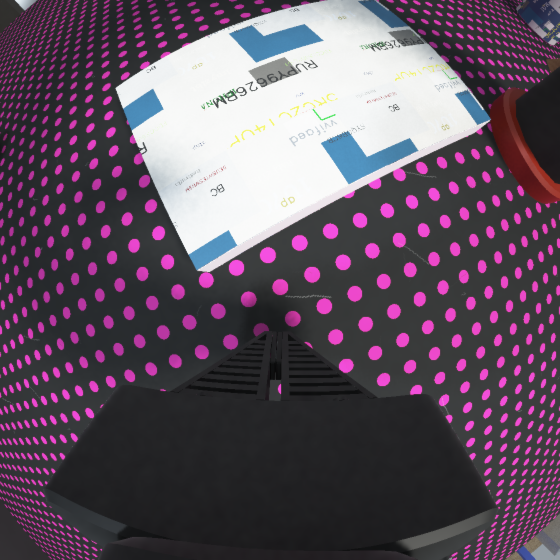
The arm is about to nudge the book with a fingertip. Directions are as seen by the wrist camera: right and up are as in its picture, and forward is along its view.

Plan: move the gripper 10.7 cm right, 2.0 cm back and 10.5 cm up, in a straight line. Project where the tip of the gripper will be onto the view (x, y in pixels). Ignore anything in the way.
[481, 129]

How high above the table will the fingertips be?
2.7 cm

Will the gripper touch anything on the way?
No.
